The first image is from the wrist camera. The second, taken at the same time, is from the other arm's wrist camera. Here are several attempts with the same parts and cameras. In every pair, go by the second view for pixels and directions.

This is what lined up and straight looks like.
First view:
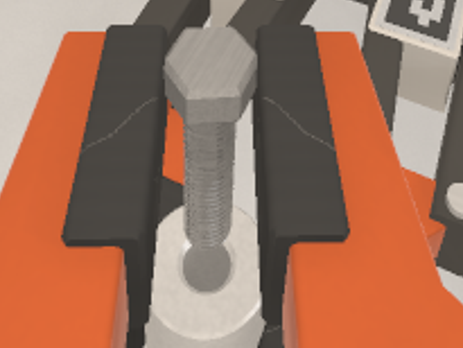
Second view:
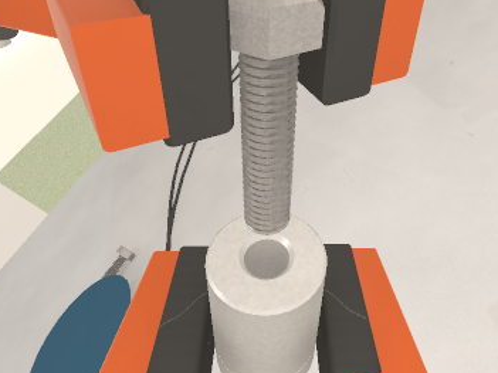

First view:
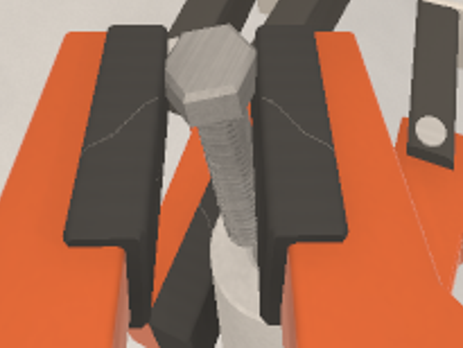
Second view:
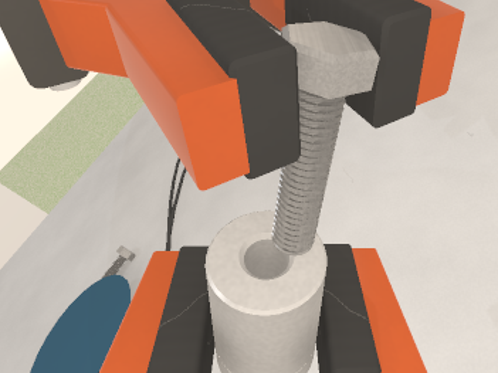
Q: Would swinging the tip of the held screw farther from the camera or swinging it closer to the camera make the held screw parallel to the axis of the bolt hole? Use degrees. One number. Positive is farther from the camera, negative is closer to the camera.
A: +3

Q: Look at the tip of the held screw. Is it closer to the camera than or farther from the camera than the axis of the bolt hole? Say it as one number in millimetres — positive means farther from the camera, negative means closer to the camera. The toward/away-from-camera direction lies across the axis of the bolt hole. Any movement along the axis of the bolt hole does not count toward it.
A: +0.6
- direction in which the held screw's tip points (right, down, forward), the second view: [-0.13, 0.86, 0.50]
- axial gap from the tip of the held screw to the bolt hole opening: 2.7 mm

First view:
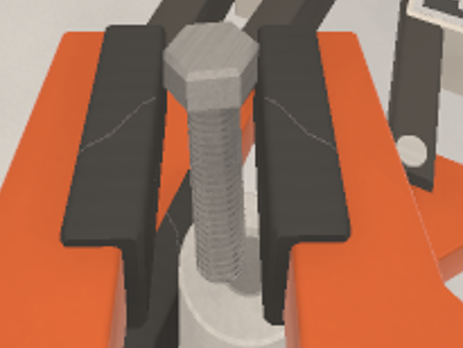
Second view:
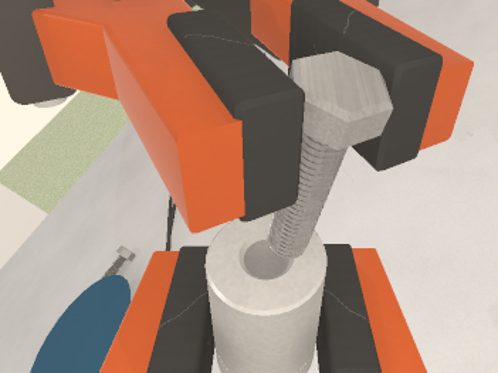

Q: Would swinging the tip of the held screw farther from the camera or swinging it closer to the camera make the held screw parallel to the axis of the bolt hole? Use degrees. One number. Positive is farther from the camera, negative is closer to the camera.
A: -8

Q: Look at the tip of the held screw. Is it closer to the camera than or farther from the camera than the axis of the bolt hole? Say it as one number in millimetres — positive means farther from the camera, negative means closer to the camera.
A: +1.9
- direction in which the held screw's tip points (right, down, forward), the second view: [-0.20, 0.74, 0.65]
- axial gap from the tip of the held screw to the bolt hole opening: 0.7 mm

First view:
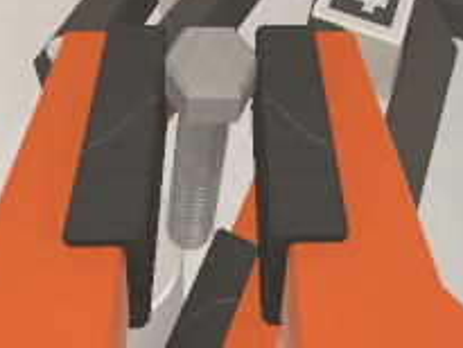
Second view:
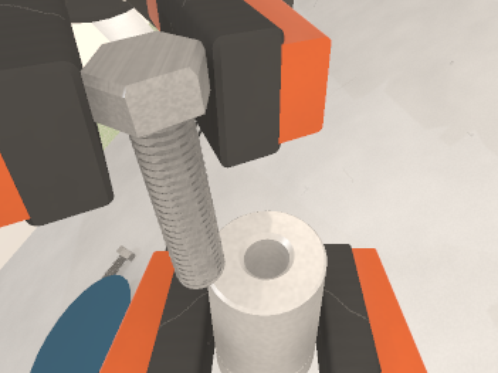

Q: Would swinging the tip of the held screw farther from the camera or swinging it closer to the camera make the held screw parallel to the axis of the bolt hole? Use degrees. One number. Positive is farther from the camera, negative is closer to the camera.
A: -1

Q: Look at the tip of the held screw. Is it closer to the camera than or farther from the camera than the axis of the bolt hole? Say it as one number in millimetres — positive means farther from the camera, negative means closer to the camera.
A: -3.4
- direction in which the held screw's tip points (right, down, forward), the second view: [0.02, 0.82, 0.58]
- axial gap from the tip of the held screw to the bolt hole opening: 3.6 mm

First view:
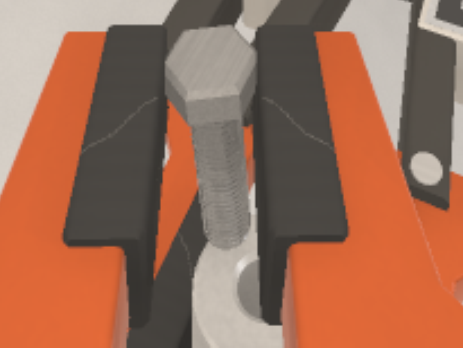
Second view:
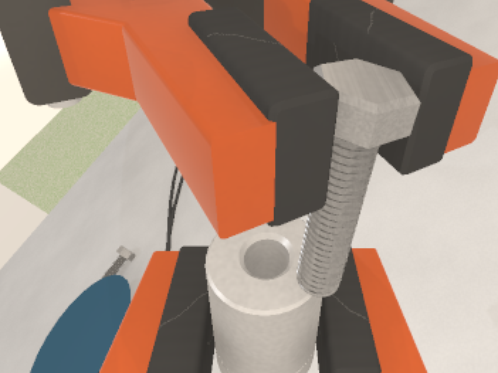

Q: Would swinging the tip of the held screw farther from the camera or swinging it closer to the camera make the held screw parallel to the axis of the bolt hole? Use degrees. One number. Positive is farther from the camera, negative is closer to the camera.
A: +3

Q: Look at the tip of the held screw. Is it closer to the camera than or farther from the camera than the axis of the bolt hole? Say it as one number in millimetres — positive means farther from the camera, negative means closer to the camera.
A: -3.3
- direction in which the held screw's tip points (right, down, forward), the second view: [-0.13, 0.85, 0.50]
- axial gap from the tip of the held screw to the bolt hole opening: 0.4 mm
